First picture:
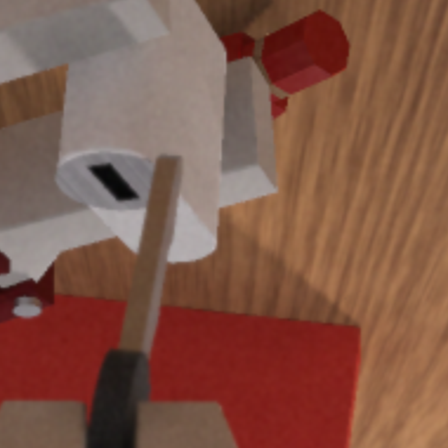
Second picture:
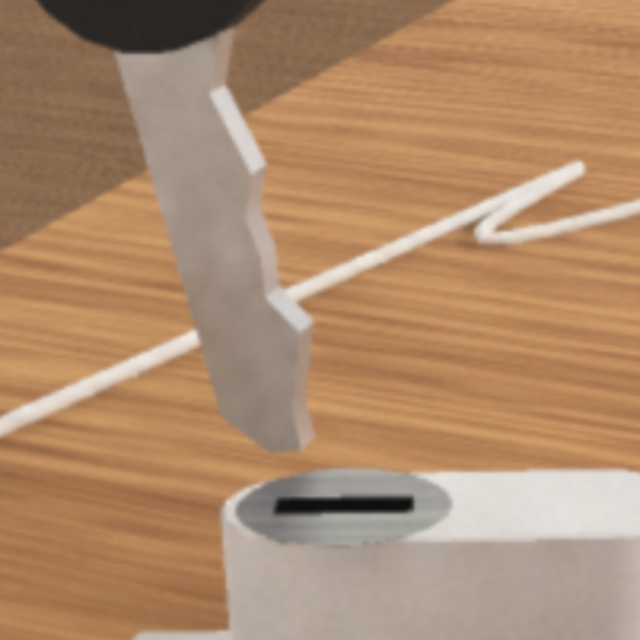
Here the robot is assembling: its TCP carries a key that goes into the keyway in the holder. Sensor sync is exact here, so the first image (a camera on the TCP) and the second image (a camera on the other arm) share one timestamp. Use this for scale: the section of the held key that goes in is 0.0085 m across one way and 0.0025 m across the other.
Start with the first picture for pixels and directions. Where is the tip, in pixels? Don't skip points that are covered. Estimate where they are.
(172, 162)
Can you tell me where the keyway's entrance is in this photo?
(114, 182)
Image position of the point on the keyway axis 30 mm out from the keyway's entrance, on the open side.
(94, 412)
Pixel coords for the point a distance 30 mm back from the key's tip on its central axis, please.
(130, 379)
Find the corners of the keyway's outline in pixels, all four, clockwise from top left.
(85, 166), (110, 162), (141, 198), (117, 201)
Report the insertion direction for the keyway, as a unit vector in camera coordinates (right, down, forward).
[0.07, -0.94, 0.35]
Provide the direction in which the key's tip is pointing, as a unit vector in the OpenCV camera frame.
[0.16, -0.85, 0.50]
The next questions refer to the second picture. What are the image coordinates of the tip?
(292, 445)
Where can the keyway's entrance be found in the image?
(344, 505)
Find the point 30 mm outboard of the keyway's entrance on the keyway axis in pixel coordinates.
(322, 41)
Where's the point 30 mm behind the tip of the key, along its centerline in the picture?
(174, 19)
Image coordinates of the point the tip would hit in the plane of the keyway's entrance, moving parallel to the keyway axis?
(293, 459)
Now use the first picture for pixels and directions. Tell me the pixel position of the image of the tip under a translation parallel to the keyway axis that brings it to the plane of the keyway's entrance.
(173, 154)
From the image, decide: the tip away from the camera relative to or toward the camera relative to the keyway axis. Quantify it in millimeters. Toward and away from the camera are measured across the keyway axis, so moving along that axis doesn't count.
toward, 8 mm
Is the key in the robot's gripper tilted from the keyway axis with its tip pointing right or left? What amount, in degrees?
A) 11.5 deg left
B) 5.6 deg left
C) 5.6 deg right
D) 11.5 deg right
C
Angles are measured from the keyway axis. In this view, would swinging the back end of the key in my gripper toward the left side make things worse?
Yes
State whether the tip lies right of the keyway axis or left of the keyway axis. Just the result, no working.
right
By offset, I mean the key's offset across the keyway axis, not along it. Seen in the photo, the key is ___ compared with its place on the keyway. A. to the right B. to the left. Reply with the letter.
A
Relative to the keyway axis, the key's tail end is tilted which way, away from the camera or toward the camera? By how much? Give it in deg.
toward, 10.0 deg
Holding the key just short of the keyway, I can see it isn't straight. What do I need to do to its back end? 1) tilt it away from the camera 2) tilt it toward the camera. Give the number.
1
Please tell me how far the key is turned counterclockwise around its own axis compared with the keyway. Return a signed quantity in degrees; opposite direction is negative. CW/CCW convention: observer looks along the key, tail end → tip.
-19.2
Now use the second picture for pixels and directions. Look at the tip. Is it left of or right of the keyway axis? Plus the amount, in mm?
left, 3 mm
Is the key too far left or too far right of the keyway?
left
